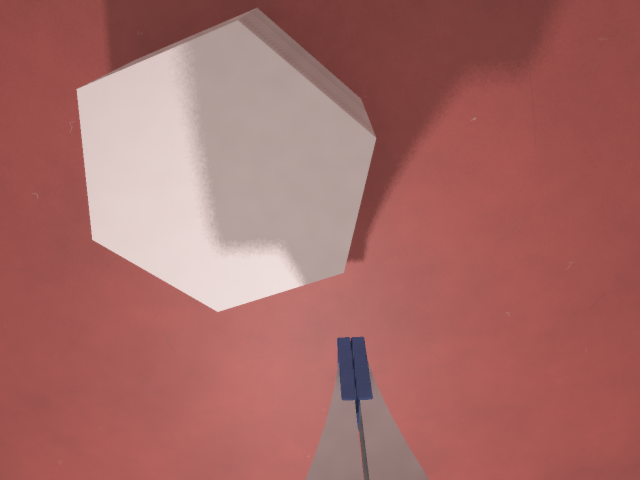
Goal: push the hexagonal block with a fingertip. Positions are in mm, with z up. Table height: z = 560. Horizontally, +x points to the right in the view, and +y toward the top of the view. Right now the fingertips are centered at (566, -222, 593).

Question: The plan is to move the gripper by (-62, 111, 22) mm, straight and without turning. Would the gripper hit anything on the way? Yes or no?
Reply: Yes
